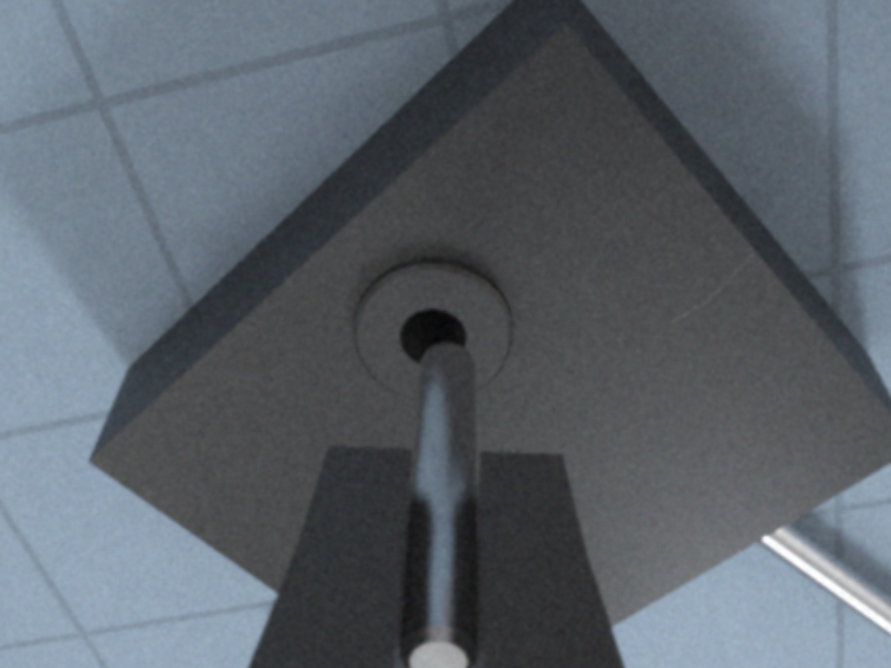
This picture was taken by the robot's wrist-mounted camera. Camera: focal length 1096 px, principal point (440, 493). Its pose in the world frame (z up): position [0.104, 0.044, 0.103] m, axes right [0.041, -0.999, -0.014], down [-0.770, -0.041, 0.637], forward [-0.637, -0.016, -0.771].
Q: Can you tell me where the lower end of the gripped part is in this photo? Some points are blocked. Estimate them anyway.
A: (447, 363)
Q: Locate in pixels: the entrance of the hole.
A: (433, 338)
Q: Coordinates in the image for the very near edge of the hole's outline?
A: (433, 308)
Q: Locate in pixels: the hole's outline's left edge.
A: (399, 337)
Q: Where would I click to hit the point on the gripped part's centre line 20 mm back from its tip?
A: (443, 511)
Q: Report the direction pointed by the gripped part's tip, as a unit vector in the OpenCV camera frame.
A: [0.02, -0.59, 0.81]
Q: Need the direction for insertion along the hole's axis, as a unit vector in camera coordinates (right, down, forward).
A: [0.01, -0.64, 0.77]
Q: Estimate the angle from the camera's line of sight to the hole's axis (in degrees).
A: 32°
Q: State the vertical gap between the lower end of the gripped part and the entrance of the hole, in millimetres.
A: 9 mm
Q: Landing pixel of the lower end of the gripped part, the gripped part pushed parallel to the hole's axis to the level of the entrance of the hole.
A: (448, 307)
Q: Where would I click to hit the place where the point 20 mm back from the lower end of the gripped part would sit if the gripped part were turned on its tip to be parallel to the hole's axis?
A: (445, 525)
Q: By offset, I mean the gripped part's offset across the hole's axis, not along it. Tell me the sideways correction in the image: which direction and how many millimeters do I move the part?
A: Left, 1 mm
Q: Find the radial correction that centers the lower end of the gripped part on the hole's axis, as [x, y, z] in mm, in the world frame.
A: [-3.2, 1.2, 0.0]
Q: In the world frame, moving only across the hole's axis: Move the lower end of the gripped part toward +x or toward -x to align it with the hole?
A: -x
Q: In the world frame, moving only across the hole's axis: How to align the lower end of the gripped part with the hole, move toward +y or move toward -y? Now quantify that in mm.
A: +y, 1 mm
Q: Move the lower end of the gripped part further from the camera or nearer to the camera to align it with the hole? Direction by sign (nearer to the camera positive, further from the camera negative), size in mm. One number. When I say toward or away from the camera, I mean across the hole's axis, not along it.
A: -3
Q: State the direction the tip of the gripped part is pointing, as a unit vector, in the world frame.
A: [-0.06, -0.01, -1.00]
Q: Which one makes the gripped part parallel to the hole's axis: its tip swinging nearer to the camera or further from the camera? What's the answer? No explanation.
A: nearer
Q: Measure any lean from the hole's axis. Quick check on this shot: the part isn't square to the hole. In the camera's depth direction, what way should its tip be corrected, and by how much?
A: Toward the camera, 3°
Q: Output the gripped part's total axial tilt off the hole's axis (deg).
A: 3°
